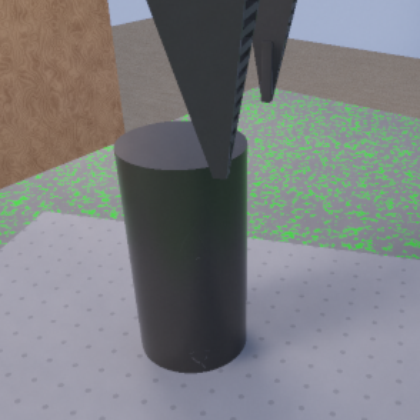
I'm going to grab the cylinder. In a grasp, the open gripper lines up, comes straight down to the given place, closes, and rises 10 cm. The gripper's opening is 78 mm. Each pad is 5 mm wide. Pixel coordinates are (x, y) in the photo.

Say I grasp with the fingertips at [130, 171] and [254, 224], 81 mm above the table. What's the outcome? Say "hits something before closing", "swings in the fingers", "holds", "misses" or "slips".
holds
